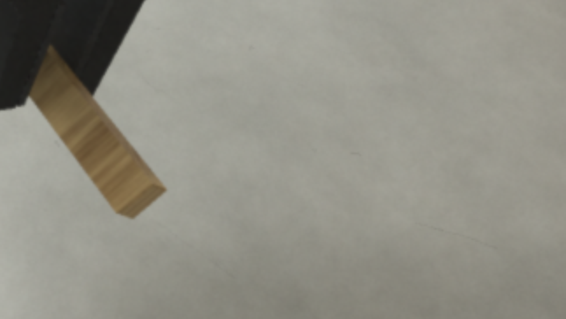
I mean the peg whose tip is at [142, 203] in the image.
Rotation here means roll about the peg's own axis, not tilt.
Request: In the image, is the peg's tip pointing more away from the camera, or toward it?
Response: Toward
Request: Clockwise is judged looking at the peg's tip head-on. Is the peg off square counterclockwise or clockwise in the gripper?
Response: Clockwise
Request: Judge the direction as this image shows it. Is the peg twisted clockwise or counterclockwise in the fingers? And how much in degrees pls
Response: Clockwise, 31°
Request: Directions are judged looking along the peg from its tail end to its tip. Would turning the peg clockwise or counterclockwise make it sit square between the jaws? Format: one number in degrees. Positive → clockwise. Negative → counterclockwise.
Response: 31
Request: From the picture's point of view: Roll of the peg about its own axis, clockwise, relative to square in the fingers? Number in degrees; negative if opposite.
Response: 31
